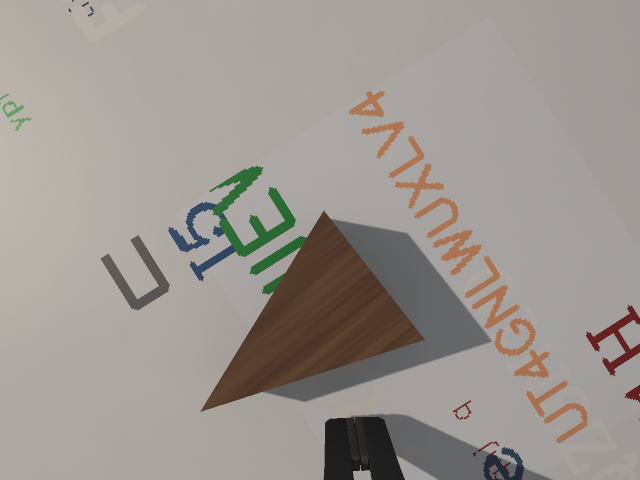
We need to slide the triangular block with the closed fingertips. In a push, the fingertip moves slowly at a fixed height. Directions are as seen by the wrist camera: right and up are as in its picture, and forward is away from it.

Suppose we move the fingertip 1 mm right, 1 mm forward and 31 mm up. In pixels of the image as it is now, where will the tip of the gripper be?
(356, 309)

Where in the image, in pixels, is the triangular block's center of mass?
(316, 313)

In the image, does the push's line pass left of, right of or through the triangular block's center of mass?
Right of it

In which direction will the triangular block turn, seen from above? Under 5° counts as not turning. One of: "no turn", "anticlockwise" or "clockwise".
anticlockwise
